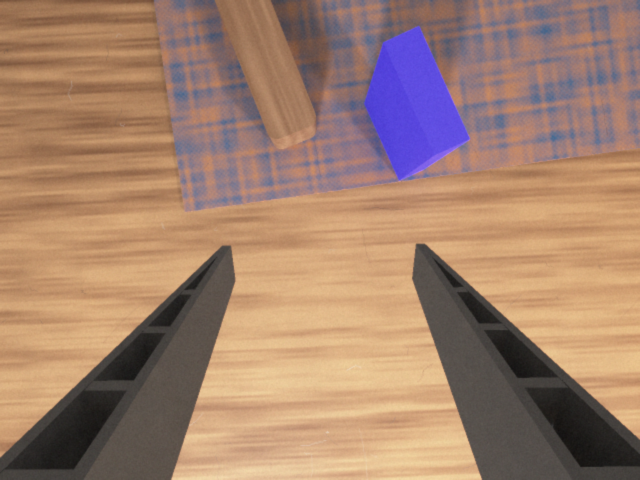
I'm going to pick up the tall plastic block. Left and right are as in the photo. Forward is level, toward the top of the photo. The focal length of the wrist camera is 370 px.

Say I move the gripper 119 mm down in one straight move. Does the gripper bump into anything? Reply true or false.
true

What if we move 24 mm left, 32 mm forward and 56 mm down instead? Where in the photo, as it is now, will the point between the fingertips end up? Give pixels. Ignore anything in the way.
[271, 183]

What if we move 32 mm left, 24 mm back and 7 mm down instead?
[225, 334]

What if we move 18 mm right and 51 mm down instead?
[364, 253]

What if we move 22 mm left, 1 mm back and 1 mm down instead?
[253, 264]
